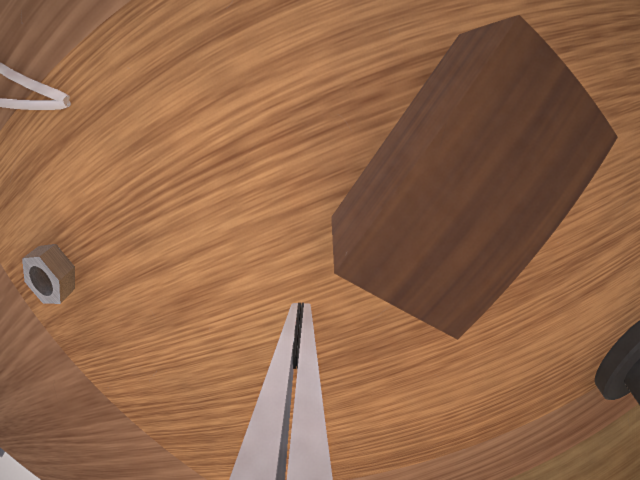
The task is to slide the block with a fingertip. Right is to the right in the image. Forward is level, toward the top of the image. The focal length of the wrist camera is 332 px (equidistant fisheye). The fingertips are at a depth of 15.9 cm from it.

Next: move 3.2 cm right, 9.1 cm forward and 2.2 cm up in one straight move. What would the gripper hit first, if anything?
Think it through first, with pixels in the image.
Path of the gripper's tip: [301, 308] to [390, 116]
Height above the table: 0.9 cm to 3.1 cm
After 3.7 cm, a finger hits the block at [351, 282].
Answer: The block
